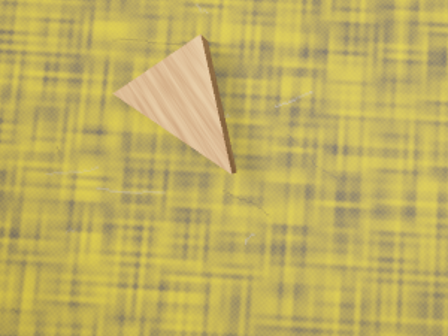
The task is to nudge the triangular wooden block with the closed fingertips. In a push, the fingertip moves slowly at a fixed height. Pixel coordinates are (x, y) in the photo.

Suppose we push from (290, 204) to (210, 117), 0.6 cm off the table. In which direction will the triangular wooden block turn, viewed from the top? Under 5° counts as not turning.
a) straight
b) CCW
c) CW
c
